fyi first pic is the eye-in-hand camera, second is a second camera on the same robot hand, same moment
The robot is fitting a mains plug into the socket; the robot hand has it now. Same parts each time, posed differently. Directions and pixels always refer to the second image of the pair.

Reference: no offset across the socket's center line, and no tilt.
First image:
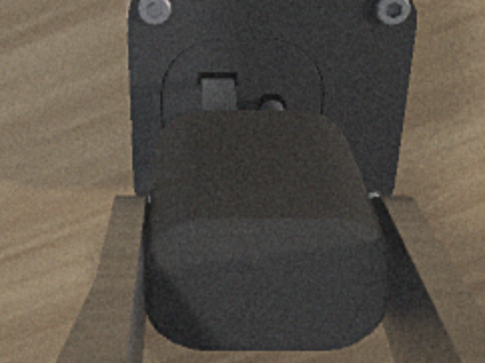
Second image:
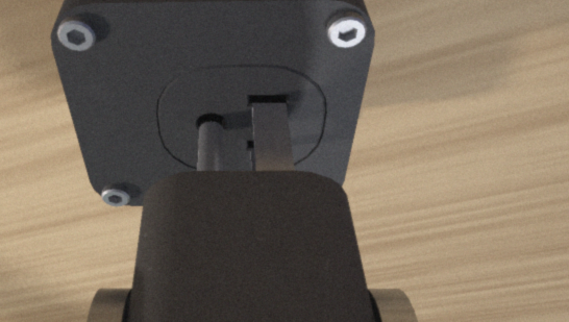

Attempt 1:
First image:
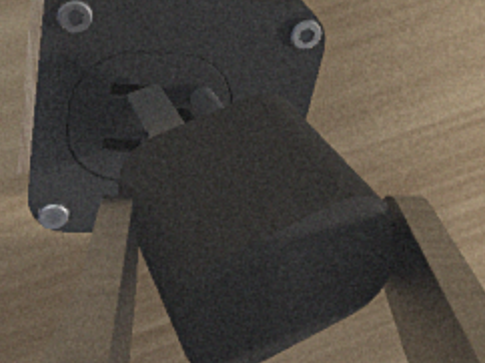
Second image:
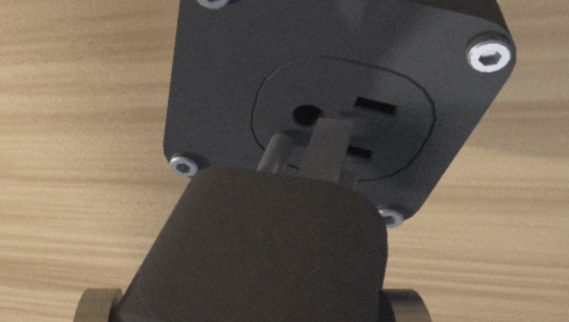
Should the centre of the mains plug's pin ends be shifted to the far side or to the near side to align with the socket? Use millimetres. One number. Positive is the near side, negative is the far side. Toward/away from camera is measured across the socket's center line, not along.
+3.6
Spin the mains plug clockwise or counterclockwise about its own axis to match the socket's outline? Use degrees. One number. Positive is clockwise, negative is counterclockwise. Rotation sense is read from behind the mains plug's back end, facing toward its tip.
+21
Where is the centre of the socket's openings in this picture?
(338, 124)
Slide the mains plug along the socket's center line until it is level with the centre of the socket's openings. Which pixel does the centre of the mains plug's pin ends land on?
(313, 135)

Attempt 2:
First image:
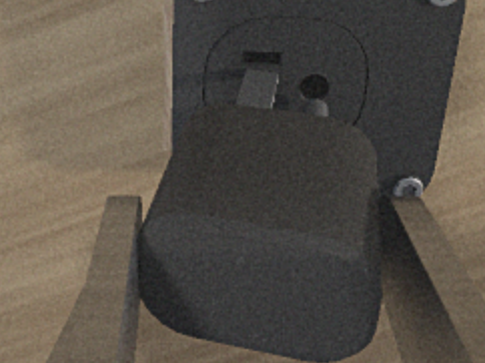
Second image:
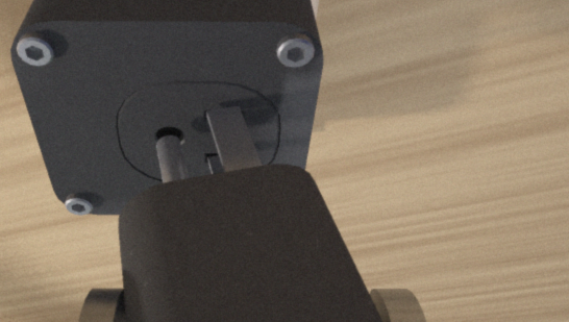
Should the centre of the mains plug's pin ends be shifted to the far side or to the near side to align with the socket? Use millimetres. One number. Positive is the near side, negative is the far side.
-2.4
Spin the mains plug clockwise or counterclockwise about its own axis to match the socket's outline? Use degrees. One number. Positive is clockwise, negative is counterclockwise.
0
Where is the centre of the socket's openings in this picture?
(198, 137)
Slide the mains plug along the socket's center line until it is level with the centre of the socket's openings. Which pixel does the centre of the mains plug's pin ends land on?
(197, 129)

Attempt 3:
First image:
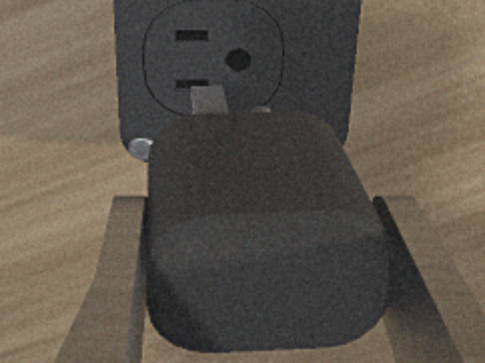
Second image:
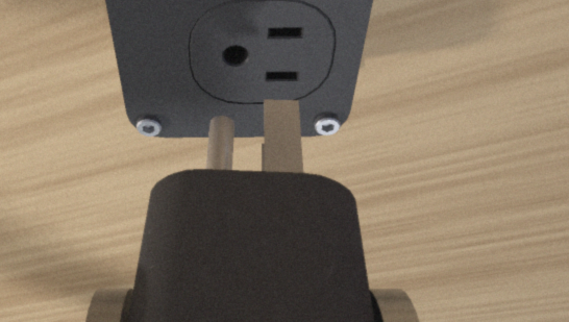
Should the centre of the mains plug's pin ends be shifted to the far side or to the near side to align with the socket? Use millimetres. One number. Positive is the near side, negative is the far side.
-1.7
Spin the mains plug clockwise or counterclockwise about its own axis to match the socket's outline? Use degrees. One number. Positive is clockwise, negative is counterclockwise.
0
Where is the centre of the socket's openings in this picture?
(261, 55)
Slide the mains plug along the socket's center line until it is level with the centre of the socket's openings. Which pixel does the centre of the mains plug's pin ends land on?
(248, 51)

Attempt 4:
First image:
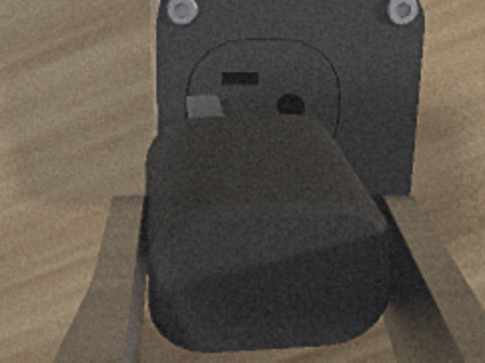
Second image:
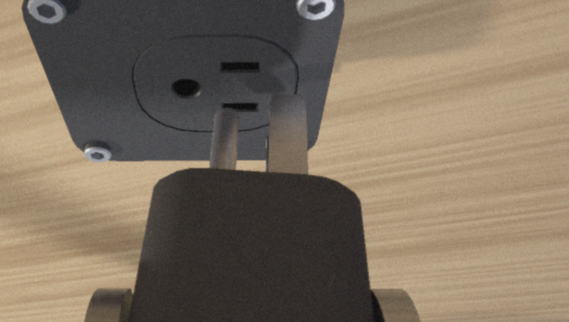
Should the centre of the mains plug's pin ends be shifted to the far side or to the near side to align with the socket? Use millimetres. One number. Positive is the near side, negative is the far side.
-0.8
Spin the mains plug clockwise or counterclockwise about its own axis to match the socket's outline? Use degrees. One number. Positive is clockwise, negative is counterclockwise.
0
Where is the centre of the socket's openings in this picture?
(215, 88)
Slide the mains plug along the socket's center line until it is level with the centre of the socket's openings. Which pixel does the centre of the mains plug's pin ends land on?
(256, 85)

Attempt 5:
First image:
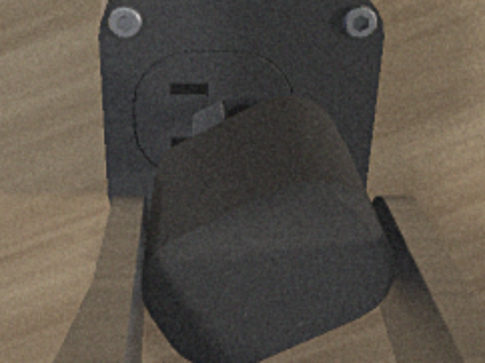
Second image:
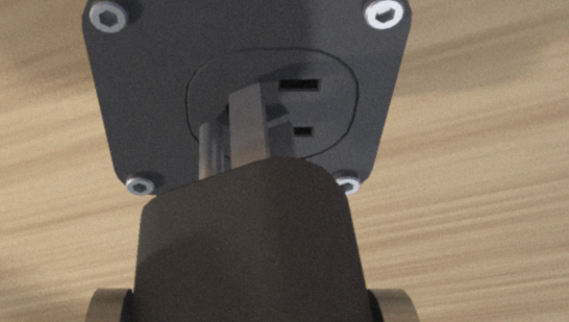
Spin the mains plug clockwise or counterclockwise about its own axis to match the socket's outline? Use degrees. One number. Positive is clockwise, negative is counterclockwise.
+29
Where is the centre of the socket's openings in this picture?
(270, 109)
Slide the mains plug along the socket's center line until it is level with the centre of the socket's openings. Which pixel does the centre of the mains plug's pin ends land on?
(237, 109)
